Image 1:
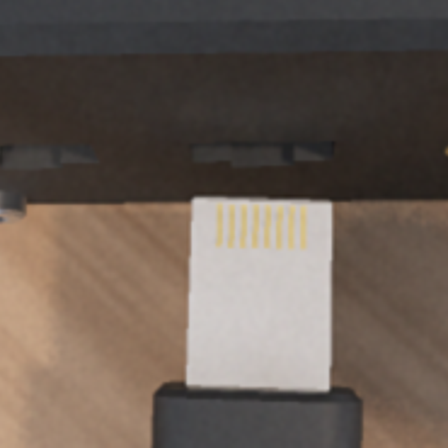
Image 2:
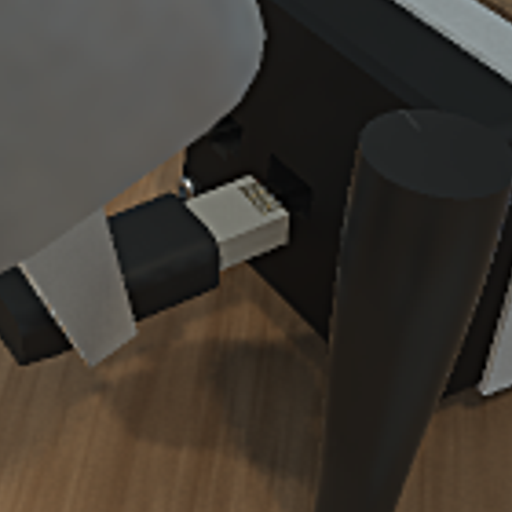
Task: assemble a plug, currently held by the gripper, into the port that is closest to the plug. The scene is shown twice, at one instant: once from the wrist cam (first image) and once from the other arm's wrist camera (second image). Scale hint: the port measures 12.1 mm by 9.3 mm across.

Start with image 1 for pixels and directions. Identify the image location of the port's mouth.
(262, 151)

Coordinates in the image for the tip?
(261, 200)

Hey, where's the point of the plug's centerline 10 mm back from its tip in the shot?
(259, 323)

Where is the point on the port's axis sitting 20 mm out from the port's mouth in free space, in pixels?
(265, 405)

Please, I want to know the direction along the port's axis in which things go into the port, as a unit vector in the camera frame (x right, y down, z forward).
[-0.01, -0.91, 0.41]

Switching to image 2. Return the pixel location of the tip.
(269, 207)

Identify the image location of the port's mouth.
(288, 187)

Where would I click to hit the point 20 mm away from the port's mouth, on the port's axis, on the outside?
(191, 217)

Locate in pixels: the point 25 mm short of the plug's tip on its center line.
(143, 259)

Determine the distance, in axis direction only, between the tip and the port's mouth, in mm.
3

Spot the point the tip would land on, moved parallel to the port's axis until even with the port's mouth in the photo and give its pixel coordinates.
(285, 202)

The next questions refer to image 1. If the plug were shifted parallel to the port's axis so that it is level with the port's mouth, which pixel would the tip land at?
(261, 160)

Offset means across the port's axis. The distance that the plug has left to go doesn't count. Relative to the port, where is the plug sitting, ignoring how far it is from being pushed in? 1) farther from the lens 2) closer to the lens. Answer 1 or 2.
1

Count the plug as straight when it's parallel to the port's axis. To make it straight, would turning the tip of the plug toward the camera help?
No

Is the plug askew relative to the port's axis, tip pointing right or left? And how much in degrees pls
2° right

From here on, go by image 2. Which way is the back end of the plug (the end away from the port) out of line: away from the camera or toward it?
Away from the camera

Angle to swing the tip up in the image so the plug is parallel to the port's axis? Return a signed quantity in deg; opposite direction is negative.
-4
